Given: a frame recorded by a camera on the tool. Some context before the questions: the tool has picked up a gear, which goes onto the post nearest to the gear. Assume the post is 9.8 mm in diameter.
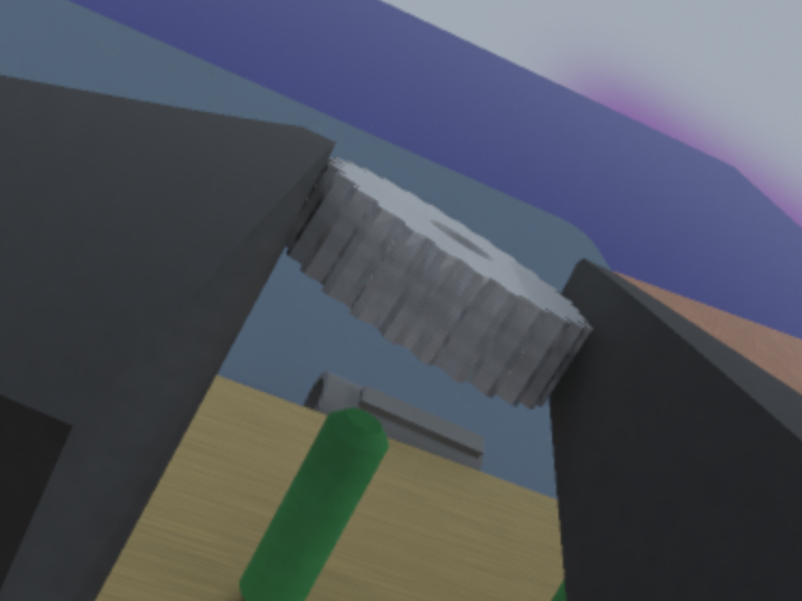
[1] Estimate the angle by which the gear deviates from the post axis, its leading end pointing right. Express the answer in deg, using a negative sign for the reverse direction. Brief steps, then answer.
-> Leading end at [413, 315]
10 mm back along its center line: [452, 253]
If it were straight, that would be at [447, 251]
The difference has a component of 5.4 px right
At about 7.45 px/mm, that's 5.4 / 7.45 = 0.7 mm
Its back end leans asin(0.7 / 10) = 4° that way, so its leading end points left
Final answer: -4
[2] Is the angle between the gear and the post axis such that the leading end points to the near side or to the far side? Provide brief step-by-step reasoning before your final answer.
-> If it were straight, the gear would be seen about 74° from end-on
It's seen about 79° from end-on
Its back end leans 79 - 74 = 5° to the far side, so its leading end points to the near side
Final answer: Near side
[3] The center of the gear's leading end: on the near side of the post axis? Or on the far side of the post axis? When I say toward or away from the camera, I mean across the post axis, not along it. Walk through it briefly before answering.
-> Leading end at [413, 315], post at [364, 419]
Gap along the axis ≈ 17.9 mm
Pushed straight on, it lands at [353, 426]
Its miss has a component of 11.2 px to the near side
Scale that way ≈ 2.89 px/mm
Offset = 11.2 / 2.89 = 3.9 mm
Final answer: Near side
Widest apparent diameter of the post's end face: 42 px
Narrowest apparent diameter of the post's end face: 17 px
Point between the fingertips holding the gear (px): [441, 235]
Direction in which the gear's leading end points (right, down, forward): [-0.54, 0.84, 0.04]
